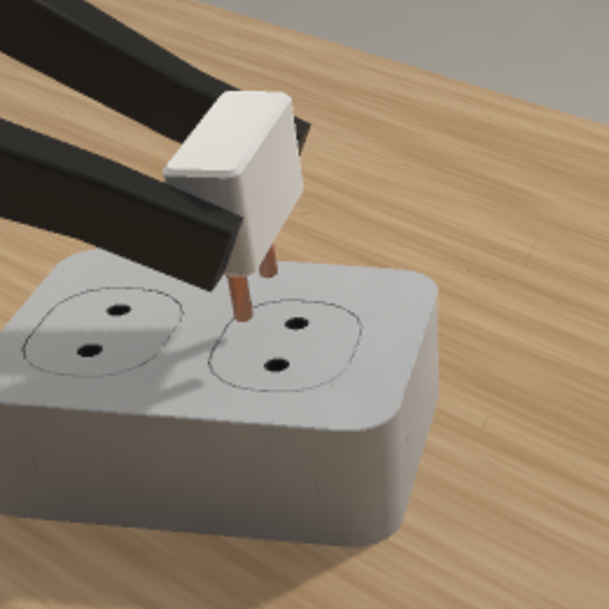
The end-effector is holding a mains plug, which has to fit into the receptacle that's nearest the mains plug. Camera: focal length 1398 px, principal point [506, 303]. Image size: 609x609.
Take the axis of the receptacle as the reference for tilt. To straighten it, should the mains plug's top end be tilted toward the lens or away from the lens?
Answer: Away from the lens, 2 degrees.
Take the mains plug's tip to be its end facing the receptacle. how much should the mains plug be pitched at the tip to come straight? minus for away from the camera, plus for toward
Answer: +2°
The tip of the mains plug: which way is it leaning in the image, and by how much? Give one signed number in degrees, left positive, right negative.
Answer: -4°
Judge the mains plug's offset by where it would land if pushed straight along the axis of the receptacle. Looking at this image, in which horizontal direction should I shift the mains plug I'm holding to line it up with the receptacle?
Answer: To the right.
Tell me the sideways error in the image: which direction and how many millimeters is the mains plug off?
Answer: Left, 6 mm
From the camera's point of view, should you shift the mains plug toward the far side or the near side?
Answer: The near side
